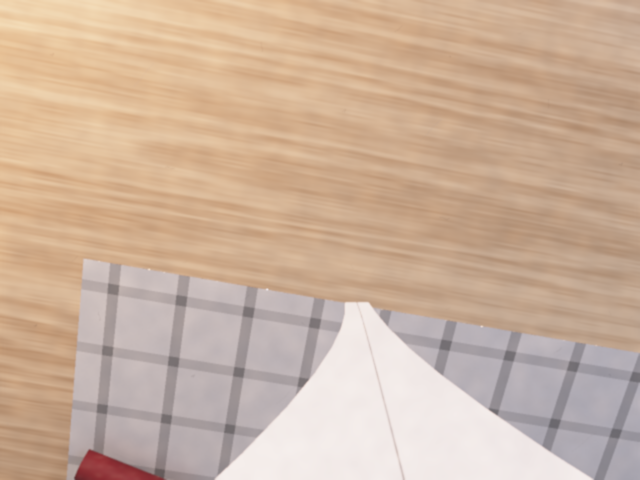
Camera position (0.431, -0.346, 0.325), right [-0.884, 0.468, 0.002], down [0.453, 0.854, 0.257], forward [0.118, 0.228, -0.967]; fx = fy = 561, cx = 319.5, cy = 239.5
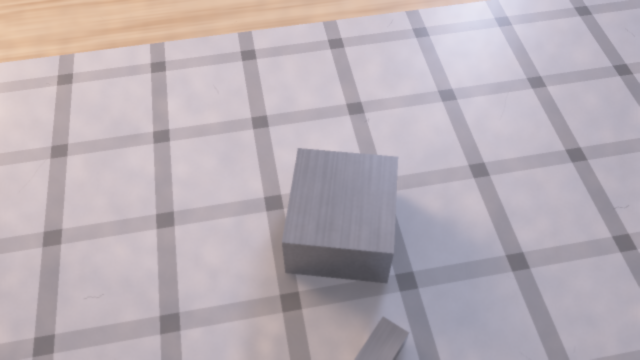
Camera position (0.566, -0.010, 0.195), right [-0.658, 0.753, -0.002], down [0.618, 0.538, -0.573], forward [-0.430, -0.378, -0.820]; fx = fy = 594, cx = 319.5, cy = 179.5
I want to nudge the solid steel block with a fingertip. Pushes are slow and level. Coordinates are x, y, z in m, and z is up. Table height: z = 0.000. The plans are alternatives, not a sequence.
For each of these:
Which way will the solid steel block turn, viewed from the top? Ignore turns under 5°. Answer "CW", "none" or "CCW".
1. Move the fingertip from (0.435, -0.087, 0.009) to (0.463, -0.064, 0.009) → CW
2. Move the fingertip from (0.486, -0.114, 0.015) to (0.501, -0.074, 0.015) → CCW
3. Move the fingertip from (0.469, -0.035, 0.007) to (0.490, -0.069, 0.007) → CW
